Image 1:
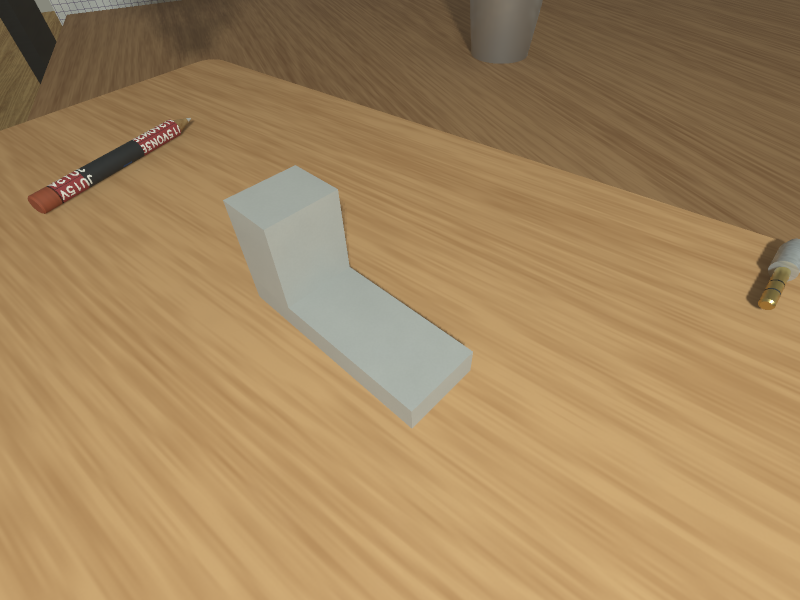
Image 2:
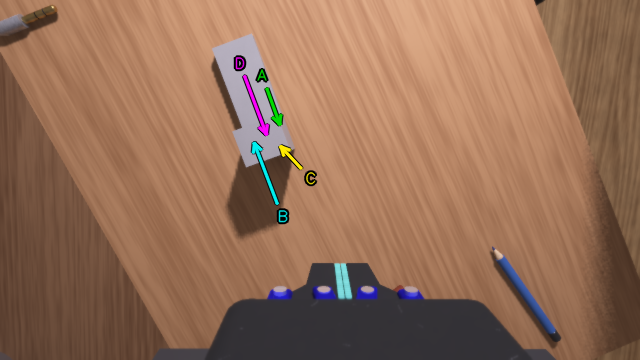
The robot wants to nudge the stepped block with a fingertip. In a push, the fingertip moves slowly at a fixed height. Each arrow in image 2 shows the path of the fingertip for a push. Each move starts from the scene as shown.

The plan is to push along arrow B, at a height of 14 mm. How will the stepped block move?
It slides, and turns clockwise by about 20° (seen from above).

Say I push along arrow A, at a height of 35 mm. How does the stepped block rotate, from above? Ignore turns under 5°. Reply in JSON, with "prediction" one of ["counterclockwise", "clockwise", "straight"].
{"prediction": "clockwise"}
